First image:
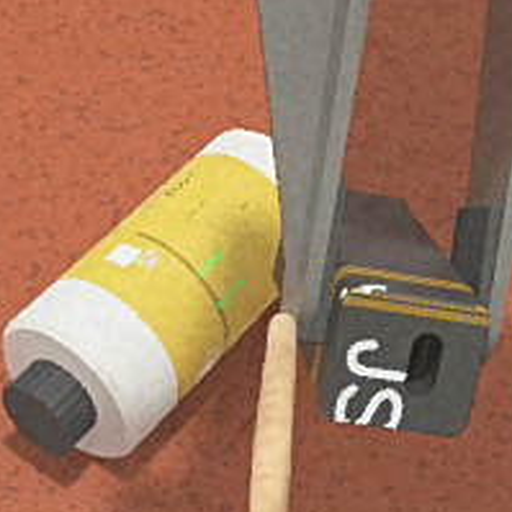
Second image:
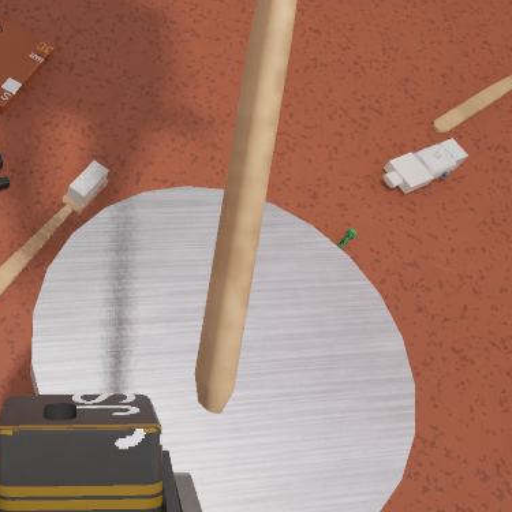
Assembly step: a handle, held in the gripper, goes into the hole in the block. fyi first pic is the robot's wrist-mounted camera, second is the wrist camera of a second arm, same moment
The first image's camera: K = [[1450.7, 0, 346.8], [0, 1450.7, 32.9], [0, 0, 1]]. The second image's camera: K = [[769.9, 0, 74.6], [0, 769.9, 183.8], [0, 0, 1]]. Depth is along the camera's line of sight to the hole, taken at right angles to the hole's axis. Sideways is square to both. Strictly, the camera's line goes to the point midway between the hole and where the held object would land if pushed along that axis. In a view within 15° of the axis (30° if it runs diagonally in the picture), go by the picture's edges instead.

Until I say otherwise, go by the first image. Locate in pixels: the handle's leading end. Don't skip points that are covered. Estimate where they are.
[283, 338]

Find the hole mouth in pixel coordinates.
[423, 364]

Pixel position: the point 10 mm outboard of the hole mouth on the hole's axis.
[438, 389]

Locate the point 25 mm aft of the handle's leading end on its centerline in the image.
[279, 383]

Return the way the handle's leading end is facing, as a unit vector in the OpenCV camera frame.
[-0.02, -0.04, 1.00]

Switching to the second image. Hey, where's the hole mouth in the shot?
[60, 411]

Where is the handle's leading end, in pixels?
[209, 406]

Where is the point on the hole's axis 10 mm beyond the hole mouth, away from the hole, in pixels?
[59, 347]

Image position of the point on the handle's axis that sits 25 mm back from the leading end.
[235, 248]

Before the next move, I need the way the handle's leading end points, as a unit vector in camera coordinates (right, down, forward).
[-0.15, 0.99, 0.05]

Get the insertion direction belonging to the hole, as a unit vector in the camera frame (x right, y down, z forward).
[0.01, 1.00, -0.04]

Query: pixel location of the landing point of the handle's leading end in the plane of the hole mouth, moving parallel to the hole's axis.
[209, 411]

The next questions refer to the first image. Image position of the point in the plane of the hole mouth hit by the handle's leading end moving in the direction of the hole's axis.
[282, 336]

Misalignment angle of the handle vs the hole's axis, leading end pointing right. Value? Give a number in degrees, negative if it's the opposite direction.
5

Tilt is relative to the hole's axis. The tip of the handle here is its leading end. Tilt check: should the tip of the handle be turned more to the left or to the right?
left

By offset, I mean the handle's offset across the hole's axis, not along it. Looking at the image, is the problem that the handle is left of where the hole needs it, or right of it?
It's left of it.

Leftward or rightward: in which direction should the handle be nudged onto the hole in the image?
Rightward

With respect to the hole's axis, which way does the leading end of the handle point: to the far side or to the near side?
Far side

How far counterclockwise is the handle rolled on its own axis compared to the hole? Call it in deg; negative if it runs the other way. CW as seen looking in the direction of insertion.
11

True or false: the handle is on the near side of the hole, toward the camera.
True
